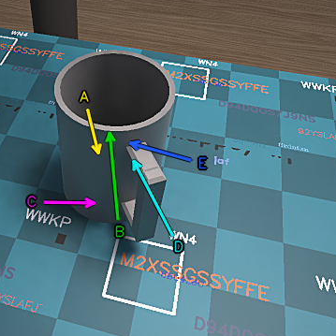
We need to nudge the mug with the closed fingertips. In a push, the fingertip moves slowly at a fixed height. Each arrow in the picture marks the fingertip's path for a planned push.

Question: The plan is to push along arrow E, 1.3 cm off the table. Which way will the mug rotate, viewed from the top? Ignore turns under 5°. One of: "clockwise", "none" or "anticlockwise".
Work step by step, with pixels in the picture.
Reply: The push goes from [190, 160] to [130, 143].
In the picture, it goes mostly left.
The center of mass is at [114, 153]. Projected to the push's height, it's at [113, 178].
The push's line passes above the center of mass.
Pushing left, above the center of mass, turns it counterclockwise.
Answer: anticlockwise
